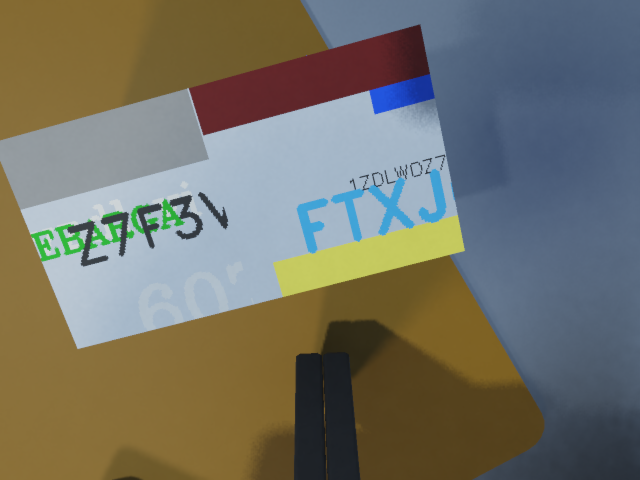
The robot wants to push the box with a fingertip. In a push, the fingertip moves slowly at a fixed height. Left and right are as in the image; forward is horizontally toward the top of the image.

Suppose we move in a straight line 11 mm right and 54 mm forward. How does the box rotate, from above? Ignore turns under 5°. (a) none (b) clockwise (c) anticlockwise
c

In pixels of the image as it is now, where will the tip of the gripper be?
(368, 168)

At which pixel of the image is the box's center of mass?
(253, 186)

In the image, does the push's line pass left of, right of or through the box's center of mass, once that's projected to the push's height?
Right of it
